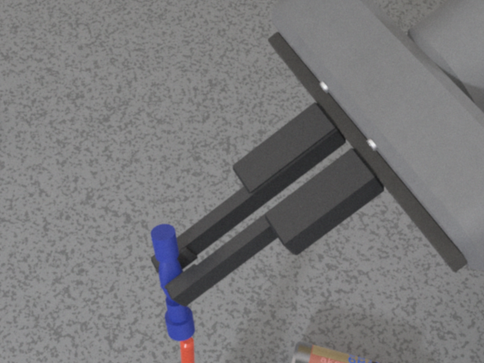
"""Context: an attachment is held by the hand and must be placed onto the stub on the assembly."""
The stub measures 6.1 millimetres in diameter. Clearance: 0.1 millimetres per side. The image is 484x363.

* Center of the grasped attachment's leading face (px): (181, 330)
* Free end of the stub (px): (186, 340)
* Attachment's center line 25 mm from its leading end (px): (173, 290)
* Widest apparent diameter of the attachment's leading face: 28 px
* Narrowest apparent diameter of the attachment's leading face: 21 px
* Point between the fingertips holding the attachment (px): (166, 283)
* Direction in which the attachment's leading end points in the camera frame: [0.11, 0.77, 0.63]
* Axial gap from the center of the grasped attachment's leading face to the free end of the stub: 10 mm
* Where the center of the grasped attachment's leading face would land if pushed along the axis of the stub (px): (182, 342)
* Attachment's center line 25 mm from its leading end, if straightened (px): (179, 298)
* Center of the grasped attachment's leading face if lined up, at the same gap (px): (186, 328)
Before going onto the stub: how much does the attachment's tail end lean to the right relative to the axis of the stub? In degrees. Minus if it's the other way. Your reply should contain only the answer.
-5
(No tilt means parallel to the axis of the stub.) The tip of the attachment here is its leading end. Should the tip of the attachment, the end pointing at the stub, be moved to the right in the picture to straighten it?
No
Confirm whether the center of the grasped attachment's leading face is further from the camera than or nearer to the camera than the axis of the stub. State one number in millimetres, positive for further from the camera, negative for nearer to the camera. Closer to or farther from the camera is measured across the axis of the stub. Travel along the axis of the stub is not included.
-1
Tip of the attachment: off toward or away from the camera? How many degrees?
Toward, 10°
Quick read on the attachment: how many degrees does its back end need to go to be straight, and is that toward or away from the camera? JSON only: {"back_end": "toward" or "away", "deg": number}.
{"back_end": "toward", "deg": 10}
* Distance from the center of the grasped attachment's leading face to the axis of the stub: 2 mm
